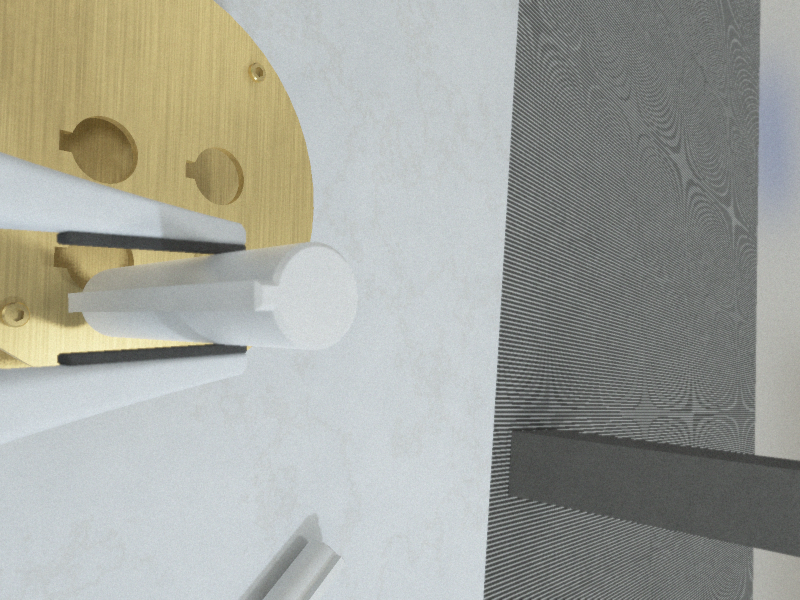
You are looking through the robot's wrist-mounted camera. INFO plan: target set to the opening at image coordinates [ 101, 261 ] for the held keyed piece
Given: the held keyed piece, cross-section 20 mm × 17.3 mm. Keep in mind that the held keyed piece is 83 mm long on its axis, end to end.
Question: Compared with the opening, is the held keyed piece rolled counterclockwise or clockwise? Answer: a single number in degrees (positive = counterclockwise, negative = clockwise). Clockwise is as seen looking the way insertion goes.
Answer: 3

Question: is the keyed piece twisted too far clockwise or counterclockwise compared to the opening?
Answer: counterclockwise

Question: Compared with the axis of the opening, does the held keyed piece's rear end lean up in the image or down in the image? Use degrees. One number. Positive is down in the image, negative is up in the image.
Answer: -1

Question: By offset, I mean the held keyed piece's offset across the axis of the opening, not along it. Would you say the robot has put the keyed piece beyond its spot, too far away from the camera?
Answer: No

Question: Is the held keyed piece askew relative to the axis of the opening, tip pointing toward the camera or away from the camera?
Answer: away
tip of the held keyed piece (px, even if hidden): [116, 302]
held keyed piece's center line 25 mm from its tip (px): [159, 301]
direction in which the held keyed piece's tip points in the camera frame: [-0.71, 0.02, 0.71]
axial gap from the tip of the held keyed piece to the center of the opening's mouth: 11.5 mm
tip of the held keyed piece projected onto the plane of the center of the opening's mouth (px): [95, 303]
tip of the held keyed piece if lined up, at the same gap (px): [122, 258]
